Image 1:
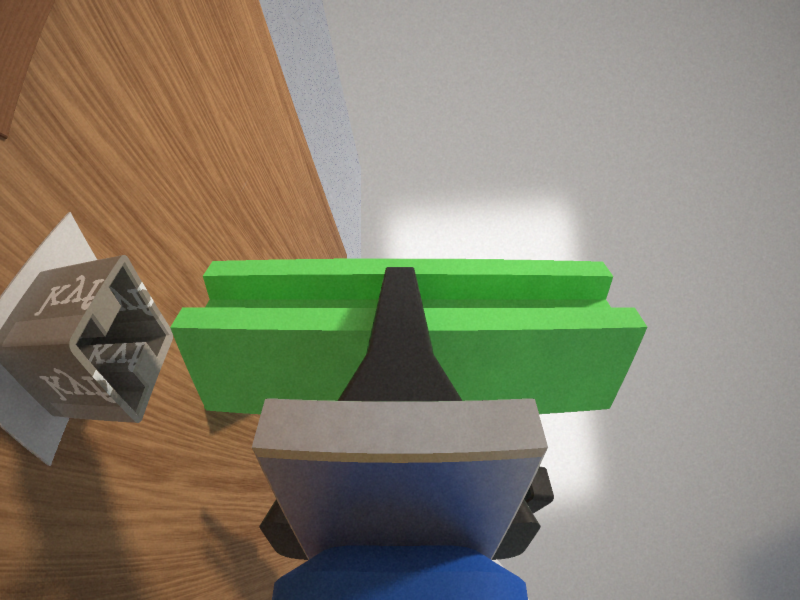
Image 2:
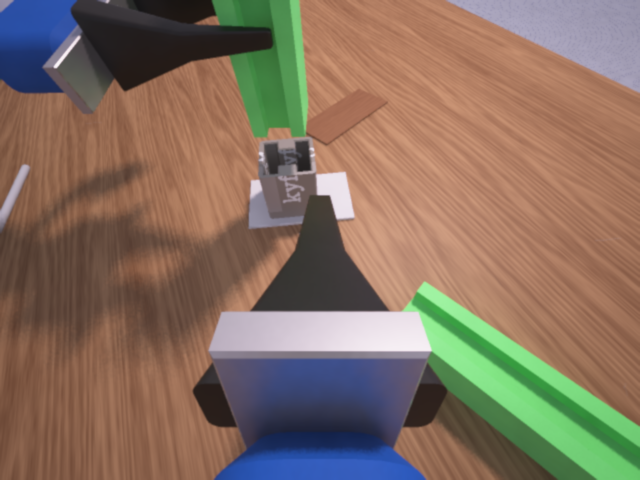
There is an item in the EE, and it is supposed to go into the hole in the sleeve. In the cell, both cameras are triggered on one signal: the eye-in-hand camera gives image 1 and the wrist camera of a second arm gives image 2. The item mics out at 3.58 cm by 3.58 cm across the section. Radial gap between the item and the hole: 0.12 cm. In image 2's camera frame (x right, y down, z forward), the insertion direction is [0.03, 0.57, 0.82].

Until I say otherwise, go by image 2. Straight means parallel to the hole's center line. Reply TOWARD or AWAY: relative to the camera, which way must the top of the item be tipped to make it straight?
AWAY
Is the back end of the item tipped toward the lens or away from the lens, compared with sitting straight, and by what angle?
Toward the lens, 6°
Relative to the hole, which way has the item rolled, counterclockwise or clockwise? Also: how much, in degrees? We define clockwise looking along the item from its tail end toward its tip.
8° clockwise
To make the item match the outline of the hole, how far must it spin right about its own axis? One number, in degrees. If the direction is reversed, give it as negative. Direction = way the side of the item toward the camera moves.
+8
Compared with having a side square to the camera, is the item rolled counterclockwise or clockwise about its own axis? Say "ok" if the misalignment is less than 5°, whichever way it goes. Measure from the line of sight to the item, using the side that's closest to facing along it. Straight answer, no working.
Clockwise
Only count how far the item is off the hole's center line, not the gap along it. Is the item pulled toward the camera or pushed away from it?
pulled
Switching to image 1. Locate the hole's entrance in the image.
(128, 339)
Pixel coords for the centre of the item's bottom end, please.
(207, 334)
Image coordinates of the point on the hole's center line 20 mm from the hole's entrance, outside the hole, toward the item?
(171, 336)
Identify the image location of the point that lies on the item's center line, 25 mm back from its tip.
(277, 336)
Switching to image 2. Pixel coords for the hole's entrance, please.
(286, 156)
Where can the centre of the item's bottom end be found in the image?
(282, 119)
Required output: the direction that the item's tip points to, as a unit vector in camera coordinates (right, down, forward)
[0.04, 0.48, 0.88]
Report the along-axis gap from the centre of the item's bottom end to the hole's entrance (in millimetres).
34
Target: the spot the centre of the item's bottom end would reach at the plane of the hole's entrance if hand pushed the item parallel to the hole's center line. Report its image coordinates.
(287, 157)
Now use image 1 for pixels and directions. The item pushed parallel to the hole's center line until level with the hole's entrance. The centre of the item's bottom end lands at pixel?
(131, 339)
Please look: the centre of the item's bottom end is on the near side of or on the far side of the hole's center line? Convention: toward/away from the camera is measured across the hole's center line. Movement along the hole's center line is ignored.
Far side
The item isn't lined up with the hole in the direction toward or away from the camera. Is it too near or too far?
Too far
